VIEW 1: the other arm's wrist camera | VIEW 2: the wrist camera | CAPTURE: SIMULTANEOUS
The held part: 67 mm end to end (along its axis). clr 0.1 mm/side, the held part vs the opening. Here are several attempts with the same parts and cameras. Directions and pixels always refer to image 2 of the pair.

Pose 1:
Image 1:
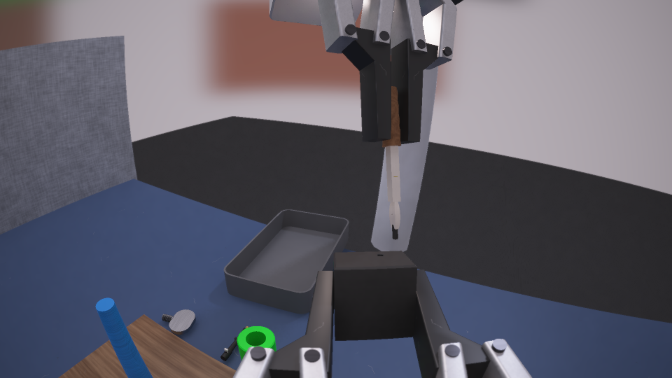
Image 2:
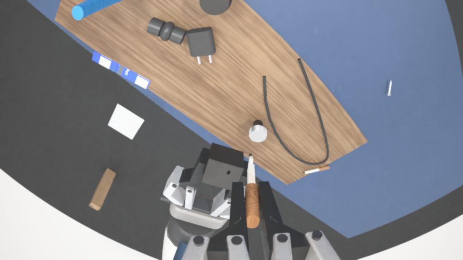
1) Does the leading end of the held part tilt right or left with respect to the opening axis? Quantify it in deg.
2 degrees right
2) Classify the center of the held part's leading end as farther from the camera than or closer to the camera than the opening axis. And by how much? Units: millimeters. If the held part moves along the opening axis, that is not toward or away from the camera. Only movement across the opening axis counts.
16 mm closer
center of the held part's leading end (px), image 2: (250, 155)
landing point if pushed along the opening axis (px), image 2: (250, 153)
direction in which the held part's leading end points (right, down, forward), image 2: [0.05, -0.39, 0.92]
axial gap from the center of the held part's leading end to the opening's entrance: 2 mm

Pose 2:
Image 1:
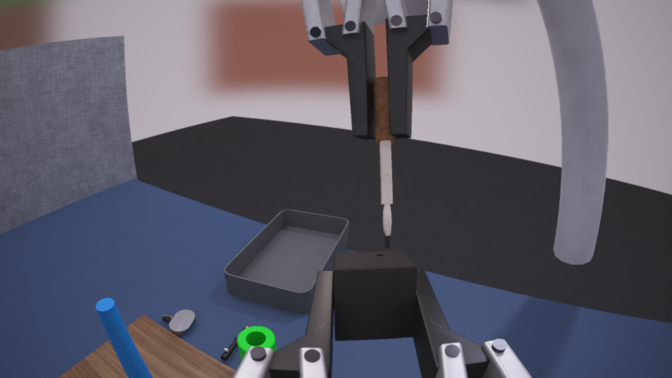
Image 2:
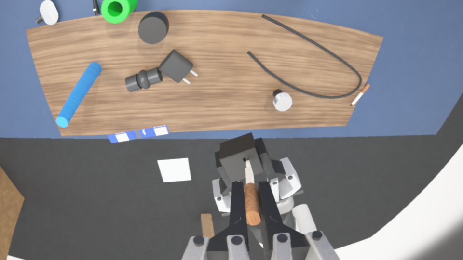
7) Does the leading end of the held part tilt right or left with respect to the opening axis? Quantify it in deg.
2 degrees right
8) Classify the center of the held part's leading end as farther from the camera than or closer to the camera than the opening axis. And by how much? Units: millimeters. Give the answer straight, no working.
1 mm closer
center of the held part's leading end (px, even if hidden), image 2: (248, 160)
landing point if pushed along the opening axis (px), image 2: (248, 158)
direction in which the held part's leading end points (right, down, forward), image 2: [0.03, -0.30, 0.95]
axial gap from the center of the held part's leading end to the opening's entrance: 3 mm

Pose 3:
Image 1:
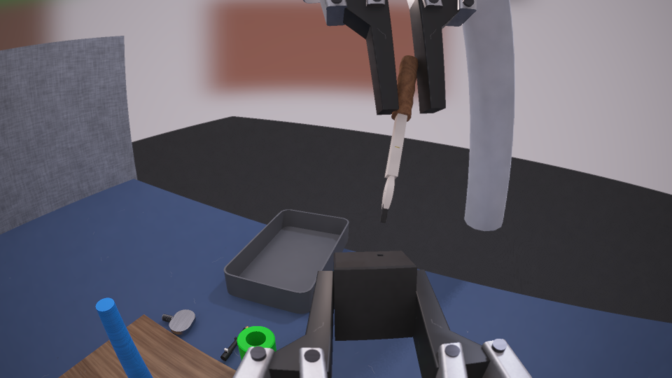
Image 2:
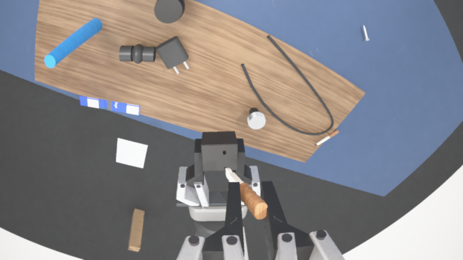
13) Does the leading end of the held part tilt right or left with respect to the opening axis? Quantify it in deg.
13 degrees left
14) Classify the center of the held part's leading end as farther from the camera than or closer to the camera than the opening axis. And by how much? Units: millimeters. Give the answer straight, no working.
7 mm farther
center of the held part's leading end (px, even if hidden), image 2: (225, 168)
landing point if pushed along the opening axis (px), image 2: (224, 160)
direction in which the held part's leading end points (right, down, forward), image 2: [-0.28, -0.15, 0.95]
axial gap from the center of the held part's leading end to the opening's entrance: 14 mm

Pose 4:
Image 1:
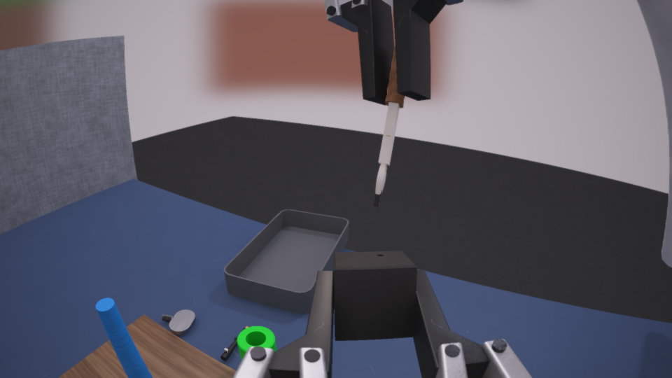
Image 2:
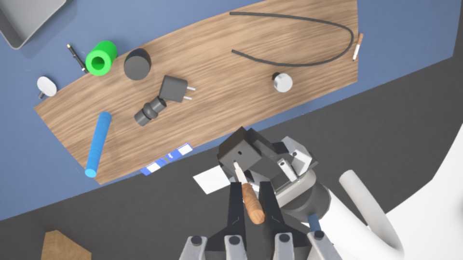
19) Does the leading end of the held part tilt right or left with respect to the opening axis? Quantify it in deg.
8 degrees left
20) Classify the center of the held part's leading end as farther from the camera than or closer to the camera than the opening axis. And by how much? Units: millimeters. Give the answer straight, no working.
3 mm closer
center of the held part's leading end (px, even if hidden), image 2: (235, 161)
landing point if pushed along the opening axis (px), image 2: (234, 149)
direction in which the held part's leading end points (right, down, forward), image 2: [-0.15, -0.27, 0.95]
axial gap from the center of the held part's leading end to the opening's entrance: 18 mm

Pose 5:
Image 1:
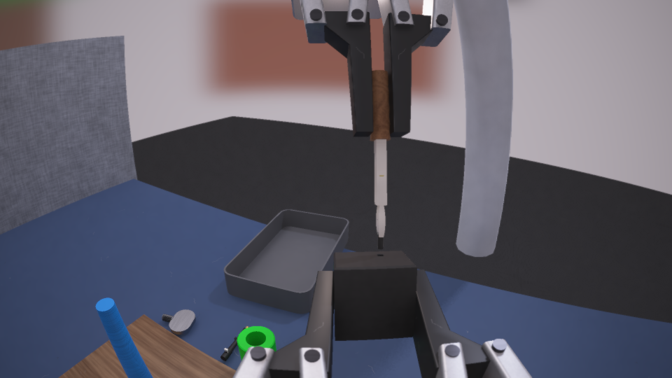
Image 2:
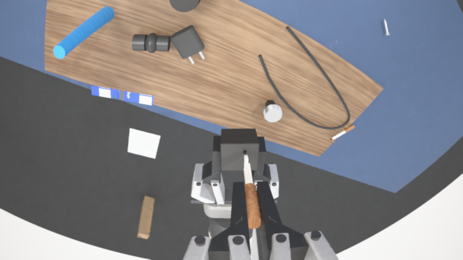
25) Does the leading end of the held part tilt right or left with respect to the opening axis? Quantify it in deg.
0 degrees
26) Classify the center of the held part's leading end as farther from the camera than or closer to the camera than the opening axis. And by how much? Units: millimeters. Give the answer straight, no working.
0 mm
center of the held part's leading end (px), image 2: (245, 154)
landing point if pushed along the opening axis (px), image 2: (244, 152)
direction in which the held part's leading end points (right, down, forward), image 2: [-0.01, -0.41, 0.91]
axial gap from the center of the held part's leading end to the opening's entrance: 3 mm
